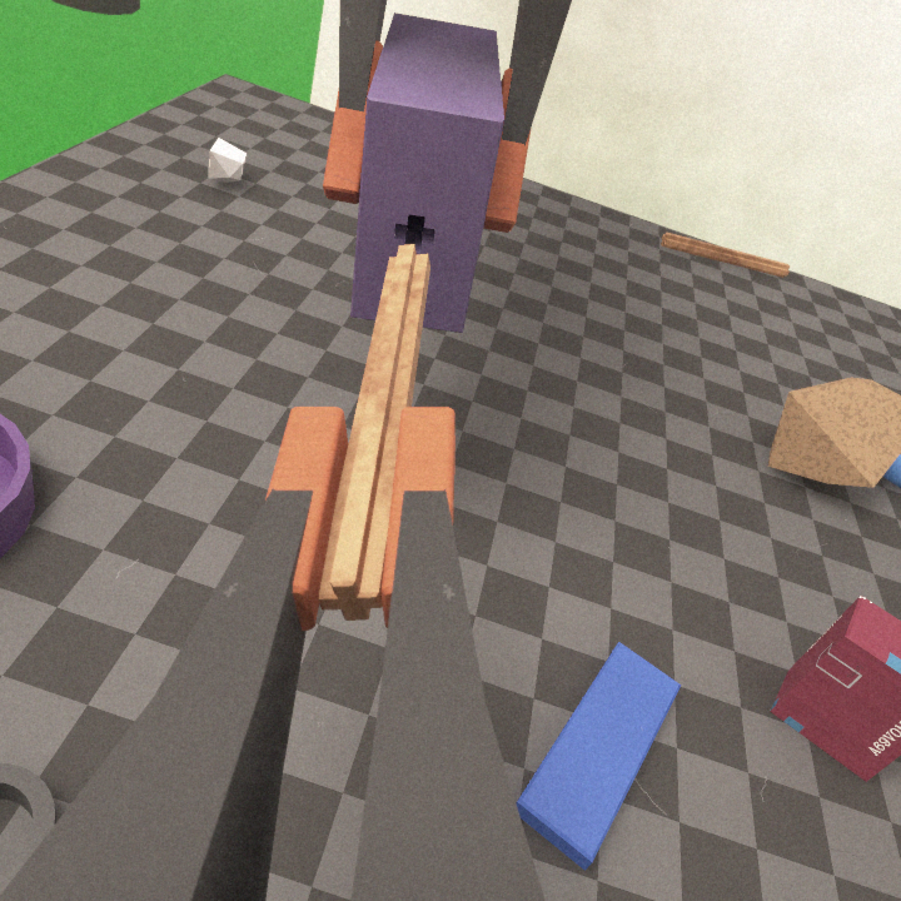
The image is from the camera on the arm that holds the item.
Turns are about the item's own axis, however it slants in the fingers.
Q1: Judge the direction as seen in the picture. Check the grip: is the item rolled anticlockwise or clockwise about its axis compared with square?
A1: anticlockwise
